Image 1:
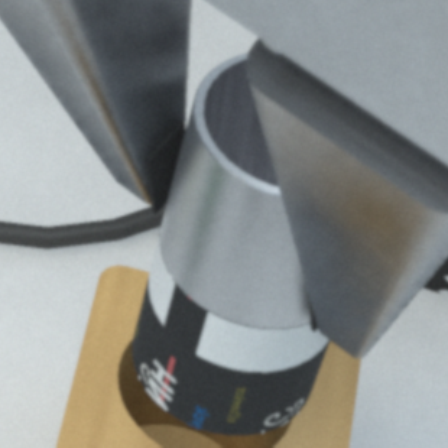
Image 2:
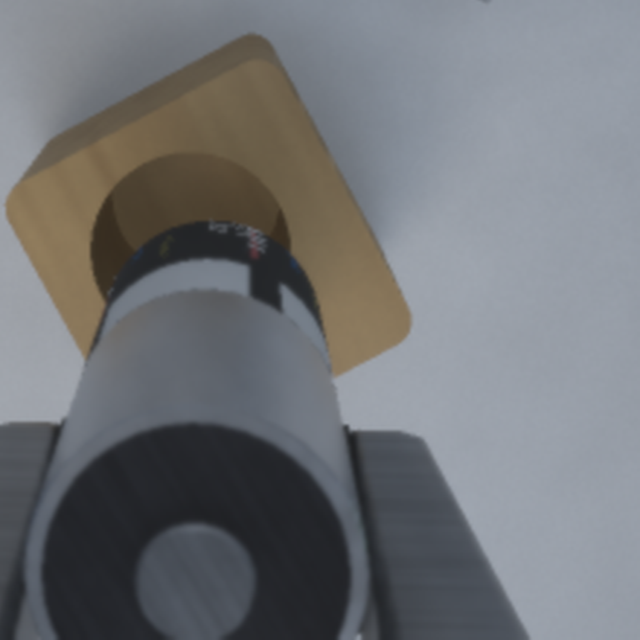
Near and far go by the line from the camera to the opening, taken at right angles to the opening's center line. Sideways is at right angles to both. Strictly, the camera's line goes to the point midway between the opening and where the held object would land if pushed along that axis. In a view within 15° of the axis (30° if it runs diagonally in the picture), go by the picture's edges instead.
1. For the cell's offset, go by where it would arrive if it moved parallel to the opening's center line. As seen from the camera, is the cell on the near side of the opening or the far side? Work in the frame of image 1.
near
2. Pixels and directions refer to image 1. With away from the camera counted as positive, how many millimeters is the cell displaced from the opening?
-5.5 mm
